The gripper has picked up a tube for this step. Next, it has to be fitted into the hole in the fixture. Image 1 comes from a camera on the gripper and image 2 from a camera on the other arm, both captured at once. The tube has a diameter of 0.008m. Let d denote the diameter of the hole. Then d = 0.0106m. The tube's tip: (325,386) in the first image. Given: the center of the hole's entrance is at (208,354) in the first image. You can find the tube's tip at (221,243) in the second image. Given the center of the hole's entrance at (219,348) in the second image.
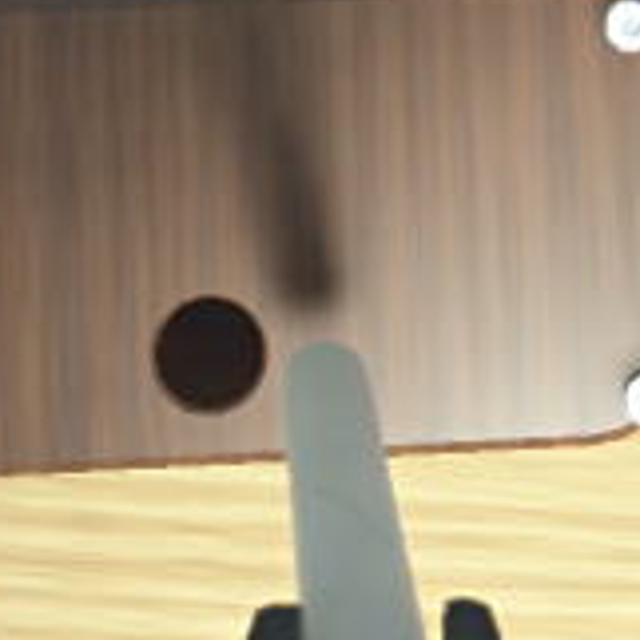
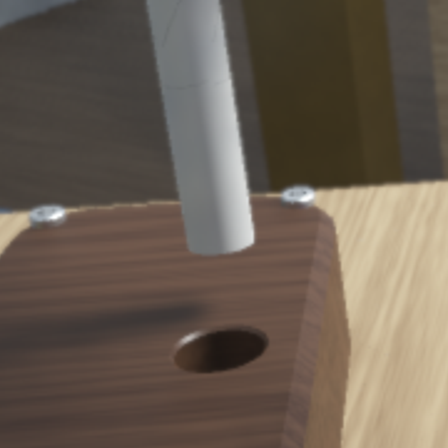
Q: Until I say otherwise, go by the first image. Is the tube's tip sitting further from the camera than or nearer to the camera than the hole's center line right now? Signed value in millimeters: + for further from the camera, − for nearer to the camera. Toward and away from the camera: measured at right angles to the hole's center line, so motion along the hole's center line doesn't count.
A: -2.4
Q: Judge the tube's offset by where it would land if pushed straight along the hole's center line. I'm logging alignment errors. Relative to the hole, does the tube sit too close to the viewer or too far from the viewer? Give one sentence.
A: It sits too close to the viewer.
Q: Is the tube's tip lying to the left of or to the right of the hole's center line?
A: Right
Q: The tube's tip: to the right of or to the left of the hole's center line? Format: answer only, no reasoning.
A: Right
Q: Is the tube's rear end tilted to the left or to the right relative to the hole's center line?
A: Right
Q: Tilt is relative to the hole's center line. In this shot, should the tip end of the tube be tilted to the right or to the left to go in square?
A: It should be tilted to the right.
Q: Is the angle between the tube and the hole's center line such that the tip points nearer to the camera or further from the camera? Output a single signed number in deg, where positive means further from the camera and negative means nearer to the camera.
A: 1
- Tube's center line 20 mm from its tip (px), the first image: (341,494)
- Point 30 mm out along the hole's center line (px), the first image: (164,516)
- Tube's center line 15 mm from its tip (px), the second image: (203,126)
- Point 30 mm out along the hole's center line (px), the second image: (177,111)
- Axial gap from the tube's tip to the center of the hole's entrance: 8.5 mm
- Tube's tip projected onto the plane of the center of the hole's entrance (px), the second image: (231,303)
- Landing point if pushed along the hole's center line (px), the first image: (327,348)
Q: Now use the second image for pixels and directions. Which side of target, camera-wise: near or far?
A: Far.
